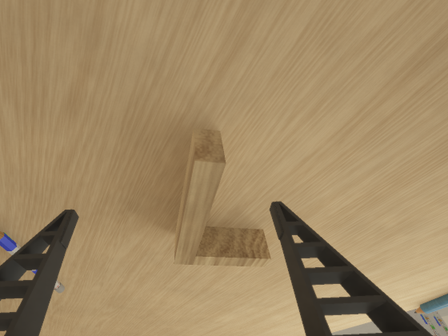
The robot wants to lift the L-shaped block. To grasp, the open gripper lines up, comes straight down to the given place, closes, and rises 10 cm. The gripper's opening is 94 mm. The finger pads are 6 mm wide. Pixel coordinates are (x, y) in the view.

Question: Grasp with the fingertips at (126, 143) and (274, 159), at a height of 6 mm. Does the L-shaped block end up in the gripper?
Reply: Yes
